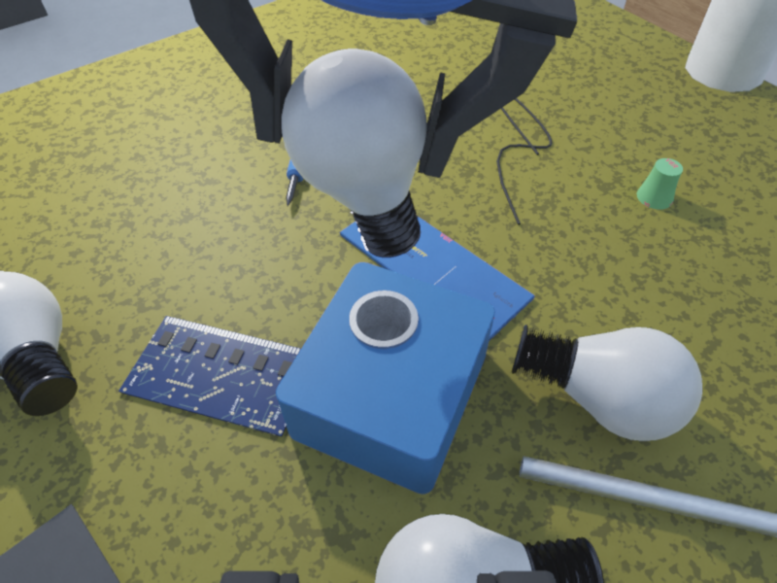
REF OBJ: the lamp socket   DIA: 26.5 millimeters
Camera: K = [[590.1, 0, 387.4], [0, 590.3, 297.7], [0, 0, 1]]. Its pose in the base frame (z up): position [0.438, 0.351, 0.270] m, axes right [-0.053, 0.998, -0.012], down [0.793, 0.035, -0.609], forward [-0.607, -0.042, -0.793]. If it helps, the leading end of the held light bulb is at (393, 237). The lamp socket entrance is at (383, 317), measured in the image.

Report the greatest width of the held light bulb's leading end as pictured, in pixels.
54 px
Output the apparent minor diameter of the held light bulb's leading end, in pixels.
37 px
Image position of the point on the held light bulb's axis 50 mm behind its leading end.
(360, 143)
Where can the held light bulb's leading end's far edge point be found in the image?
(392, 219)
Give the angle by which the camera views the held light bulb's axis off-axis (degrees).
47°
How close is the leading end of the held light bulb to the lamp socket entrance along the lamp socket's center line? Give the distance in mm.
40.7 mm
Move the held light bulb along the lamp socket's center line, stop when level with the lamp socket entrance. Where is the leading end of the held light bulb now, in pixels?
(393, 295)
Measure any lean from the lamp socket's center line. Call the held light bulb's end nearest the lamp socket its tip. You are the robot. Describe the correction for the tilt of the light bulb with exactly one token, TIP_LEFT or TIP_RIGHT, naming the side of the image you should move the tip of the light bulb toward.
TIP_LEFT
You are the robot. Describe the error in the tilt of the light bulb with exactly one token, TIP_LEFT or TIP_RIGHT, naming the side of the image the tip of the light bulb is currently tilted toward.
TIP_RIGHT
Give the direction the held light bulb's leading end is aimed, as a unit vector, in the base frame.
[0.03, 0.24, -0.97]
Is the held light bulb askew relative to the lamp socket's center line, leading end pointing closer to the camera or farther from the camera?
Closer
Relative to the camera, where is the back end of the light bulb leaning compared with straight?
Away from the camera
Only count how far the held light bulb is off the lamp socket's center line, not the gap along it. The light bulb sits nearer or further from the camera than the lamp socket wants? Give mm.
Further, 13.3 mm.
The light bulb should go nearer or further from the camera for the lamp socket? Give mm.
Nearer, 13.3 mm.
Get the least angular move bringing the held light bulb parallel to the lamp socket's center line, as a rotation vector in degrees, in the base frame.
[-14, 2, 0]
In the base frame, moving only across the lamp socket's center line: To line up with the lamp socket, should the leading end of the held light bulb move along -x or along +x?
+x
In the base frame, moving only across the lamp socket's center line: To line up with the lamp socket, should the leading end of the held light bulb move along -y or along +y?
-y
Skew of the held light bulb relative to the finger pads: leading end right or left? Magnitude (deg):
Right, 23°
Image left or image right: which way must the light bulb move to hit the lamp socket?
Image left
